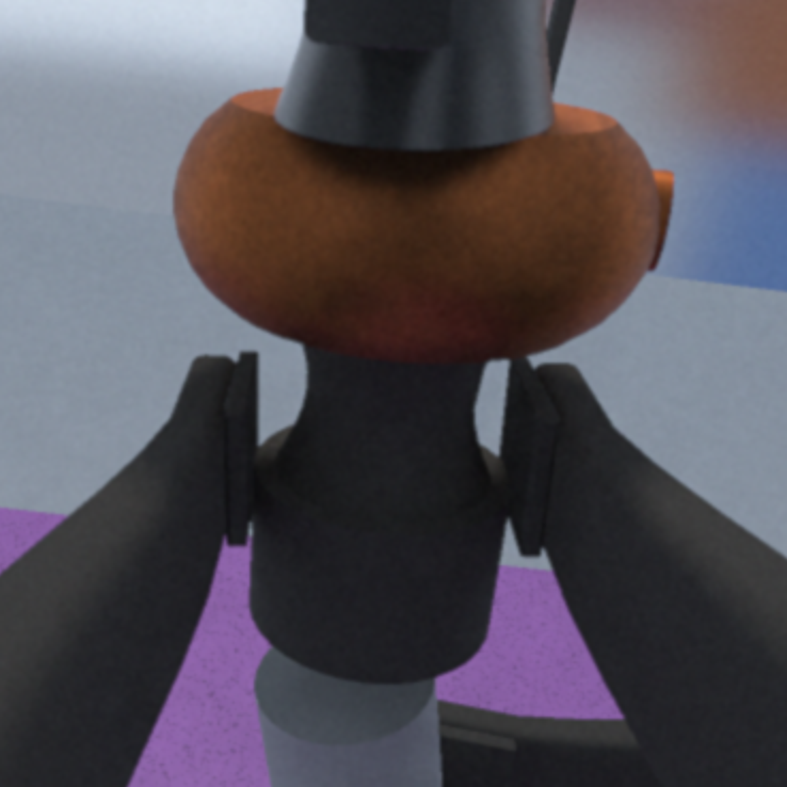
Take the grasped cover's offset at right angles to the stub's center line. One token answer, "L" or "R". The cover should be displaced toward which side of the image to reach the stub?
L
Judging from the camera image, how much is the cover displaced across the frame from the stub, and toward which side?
4 mm toward the right
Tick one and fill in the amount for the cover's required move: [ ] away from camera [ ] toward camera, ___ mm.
Toward camera, 4 mm
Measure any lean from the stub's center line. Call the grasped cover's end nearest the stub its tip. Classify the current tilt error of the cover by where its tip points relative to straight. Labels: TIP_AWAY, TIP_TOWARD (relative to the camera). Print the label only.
TIP_TOWARD
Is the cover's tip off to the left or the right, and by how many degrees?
The left, 10°
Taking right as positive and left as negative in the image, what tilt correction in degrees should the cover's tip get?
10°
